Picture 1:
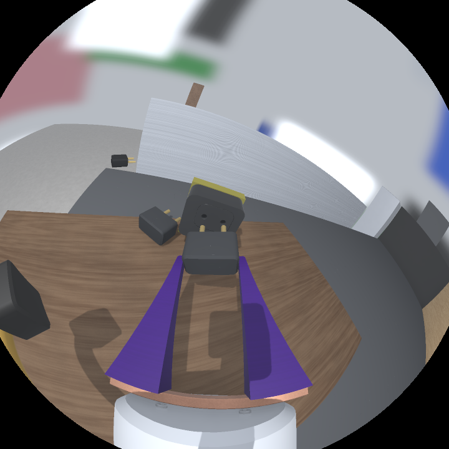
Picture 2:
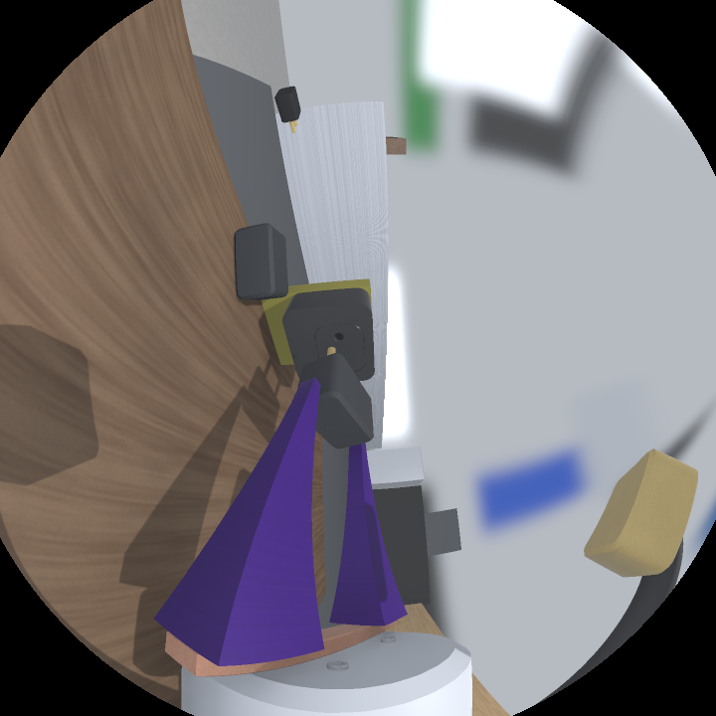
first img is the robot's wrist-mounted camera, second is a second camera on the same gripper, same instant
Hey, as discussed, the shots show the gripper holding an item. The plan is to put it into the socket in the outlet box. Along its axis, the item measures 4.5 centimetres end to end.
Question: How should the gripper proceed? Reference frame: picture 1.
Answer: Turn the item 21° clockwise, as seen from its rear end. Then push it straight in.
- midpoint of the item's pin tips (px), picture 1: [213, 226]
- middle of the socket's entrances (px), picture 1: [213, 219]
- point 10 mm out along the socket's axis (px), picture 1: [213, 226]
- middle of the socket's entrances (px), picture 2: [340, 350]
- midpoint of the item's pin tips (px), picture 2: [339, 361]
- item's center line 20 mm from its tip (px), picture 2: [338, 386]
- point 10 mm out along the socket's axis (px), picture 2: [340, 360]
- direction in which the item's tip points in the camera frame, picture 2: [0.00, -0.60, 0.80]
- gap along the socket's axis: 10.6 mm
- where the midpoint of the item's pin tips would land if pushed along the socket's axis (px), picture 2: [340, 350]
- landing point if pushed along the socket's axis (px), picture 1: [213, 219]
